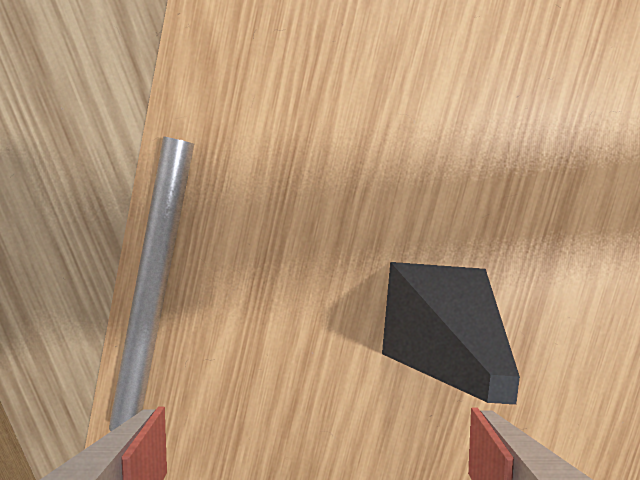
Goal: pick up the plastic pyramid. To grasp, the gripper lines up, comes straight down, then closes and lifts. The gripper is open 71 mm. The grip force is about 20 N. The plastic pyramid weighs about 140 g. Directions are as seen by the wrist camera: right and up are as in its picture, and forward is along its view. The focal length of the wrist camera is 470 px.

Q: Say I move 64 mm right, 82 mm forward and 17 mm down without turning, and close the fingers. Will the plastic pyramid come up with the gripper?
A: Yes
